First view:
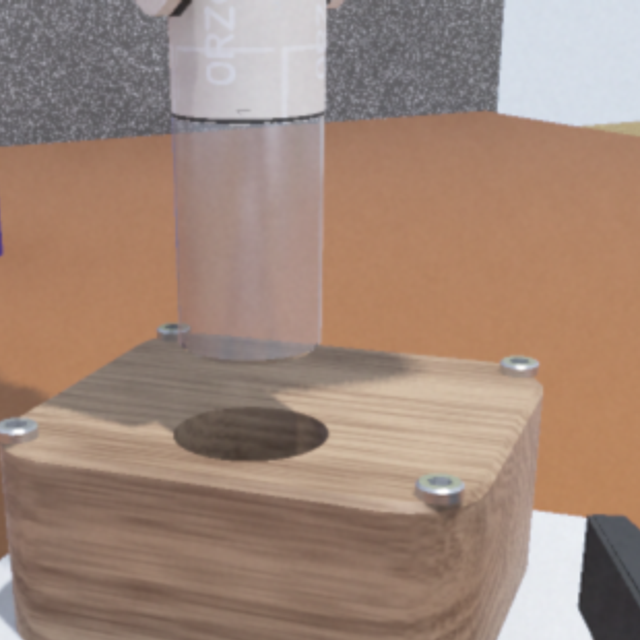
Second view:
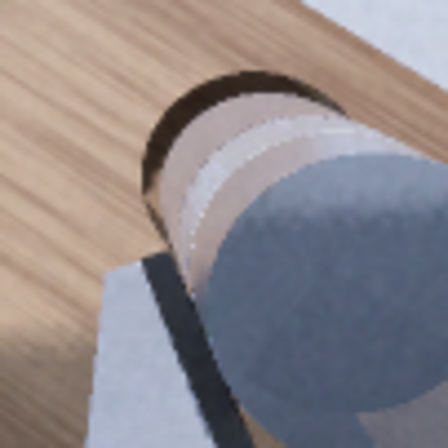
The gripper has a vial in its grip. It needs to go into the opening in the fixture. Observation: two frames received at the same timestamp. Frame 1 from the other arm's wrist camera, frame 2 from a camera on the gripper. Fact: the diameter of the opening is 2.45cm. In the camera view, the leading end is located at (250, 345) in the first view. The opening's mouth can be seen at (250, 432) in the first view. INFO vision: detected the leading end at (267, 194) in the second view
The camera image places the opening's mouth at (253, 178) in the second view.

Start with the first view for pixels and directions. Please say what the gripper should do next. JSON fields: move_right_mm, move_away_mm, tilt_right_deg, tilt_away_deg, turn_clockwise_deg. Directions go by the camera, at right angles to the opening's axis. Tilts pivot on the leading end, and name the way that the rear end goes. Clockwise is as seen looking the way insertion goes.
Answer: {"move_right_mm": 0.0, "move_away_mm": -0.2, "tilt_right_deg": 0, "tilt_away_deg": 0, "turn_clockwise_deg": 0}
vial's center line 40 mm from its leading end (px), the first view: (247, 69)
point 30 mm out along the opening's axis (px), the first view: (249, 241)
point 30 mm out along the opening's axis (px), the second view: (285, 212)
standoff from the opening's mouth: 14.1 mm
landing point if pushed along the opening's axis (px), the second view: (253, 179)
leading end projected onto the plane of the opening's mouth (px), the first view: (250, 432)
